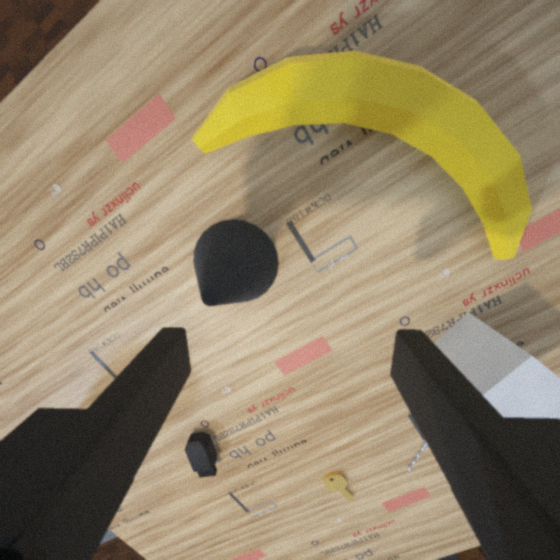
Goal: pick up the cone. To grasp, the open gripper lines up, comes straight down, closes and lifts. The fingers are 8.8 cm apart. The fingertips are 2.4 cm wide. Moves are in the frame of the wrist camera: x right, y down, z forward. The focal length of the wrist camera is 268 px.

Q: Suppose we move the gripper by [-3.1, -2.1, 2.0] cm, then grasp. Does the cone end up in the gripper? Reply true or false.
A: true
